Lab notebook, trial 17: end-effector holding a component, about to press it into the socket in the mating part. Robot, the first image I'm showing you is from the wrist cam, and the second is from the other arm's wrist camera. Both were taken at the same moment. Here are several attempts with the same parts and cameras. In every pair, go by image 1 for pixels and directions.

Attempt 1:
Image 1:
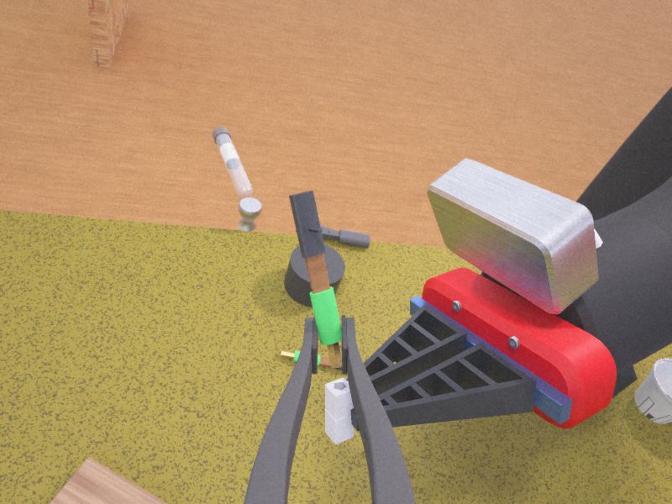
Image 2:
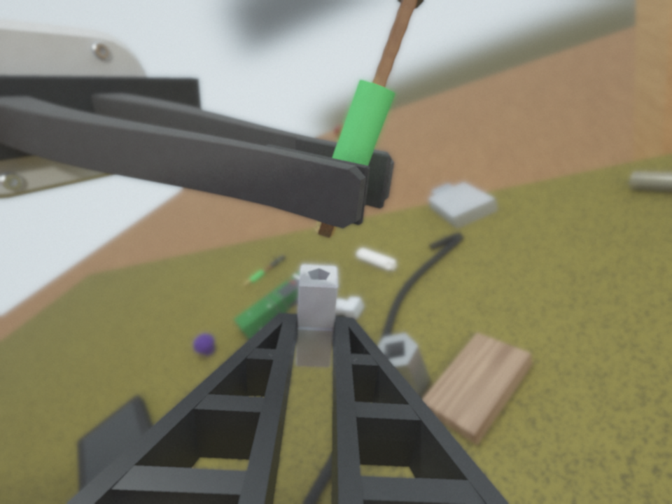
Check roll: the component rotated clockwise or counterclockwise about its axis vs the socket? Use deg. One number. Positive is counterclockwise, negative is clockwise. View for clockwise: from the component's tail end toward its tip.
-2.4
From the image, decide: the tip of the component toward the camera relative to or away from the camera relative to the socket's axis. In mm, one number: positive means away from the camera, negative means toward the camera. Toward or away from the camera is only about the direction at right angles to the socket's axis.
-0.1
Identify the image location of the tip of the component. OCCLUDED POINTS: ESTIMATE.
(337, 365)
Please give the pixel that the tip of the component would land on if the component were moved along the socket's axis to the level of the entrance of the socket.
(336, 386)

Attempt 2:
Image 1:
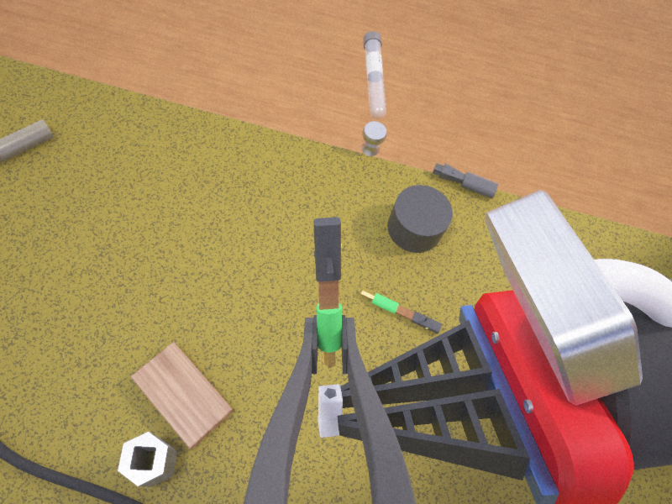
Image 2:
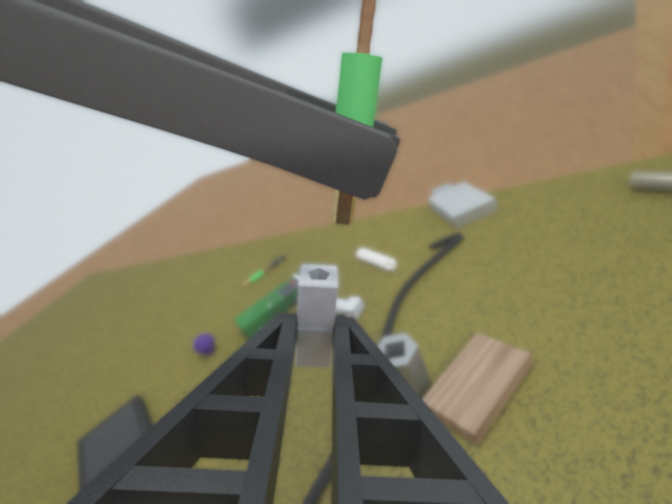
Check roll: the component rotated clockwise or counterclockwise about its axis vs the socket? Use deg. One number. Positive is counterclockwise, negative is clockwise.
-2.3
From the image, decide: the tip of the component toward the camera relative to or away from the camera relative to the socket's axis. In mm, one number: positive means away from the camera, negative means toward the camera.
+3.9
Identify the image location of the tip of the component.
(330, 363)
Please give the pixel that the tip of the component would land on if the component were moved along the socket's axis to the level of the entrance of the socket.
(329, 385)

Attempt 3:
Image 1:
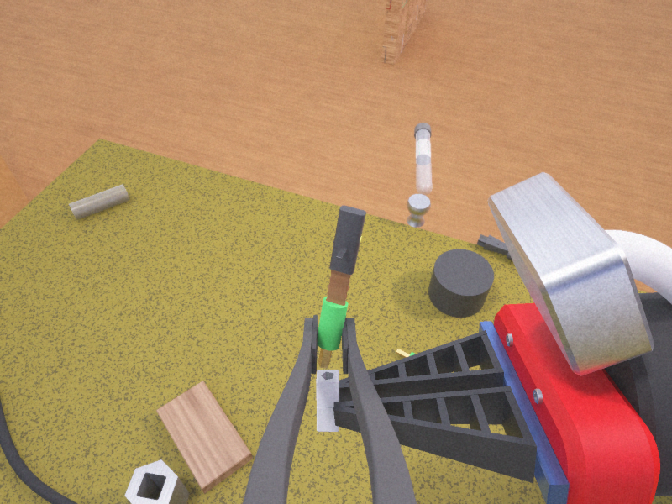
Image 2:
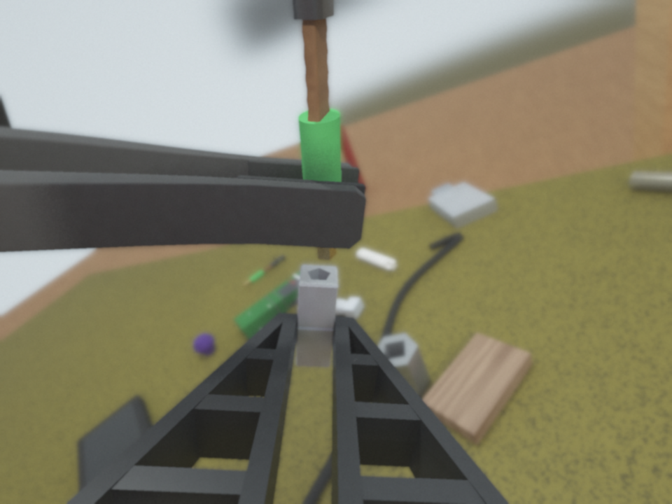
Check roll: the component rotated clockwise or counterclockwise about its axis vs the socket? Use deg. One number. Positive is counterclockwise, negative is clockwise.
-15.0
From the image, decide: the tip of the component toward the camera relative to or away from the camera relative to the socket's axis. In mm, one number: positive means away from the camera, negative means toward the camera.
+1.3
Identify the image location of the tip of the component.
(323, 364)
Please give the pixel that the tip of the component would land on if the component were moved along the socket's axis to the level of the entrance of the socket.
(323, 373)

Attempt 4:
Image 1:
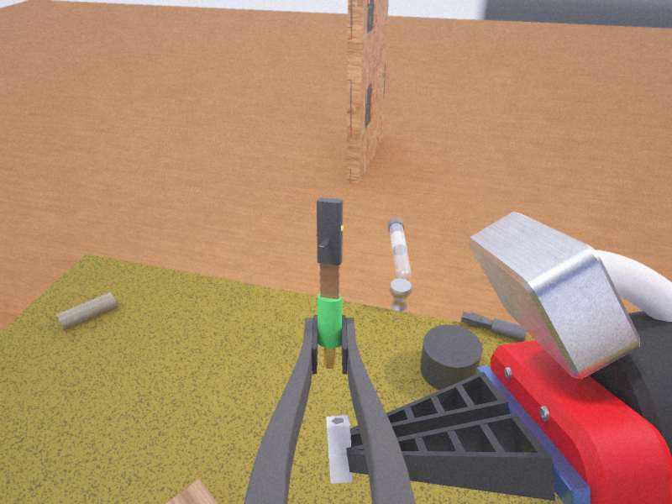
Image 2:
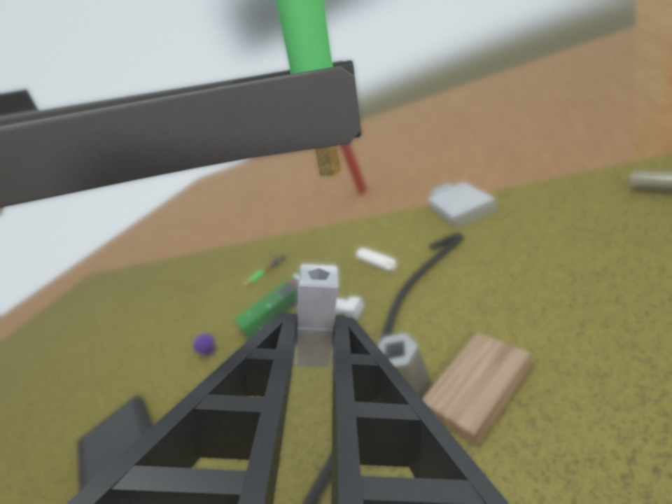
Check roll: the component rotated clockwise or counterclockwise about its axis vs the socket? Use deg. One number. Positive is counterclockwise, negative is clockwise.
-18.9
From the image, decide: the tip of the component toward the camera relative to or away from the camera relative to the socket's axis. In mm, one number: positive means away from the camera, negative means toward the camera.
+0.7
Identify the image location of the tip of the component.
(329, 365)
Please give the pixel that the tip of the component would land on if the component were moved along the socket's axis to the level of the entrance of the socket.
(333, 420)

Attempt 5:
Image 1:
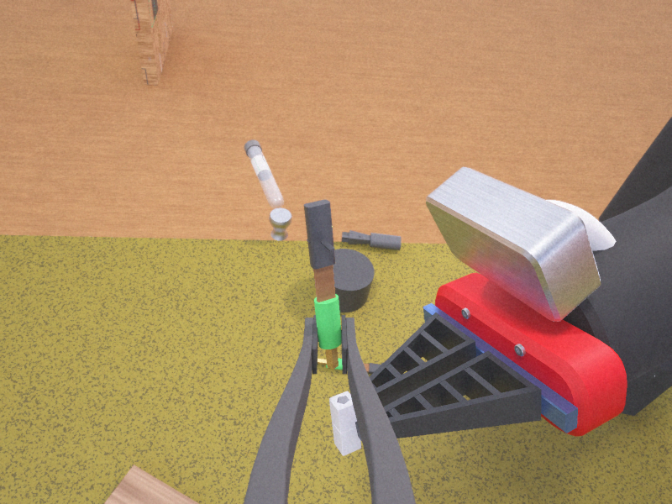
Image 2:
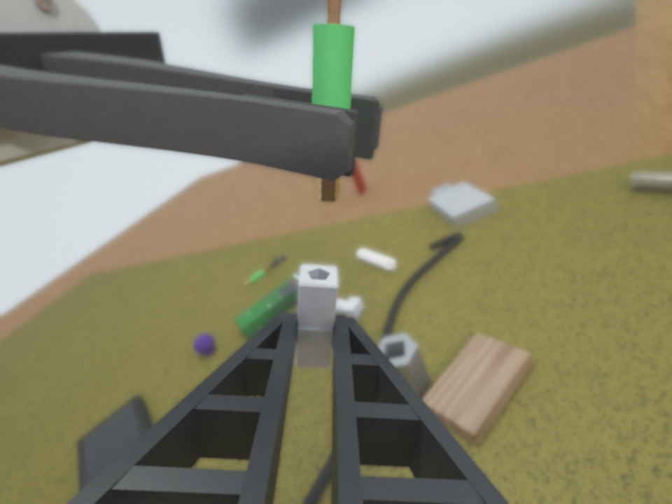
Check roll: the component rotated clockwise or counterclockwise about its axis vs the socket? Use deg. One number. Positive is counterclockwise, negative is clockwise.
-2.0
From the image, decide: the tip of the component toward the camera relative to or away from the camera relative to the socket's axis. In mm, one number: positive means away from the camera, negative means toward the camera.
-0.1
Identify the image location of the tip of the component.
(332, 365)
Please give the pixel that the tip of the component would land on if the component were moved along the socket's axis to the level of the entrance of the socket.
(336, 400)
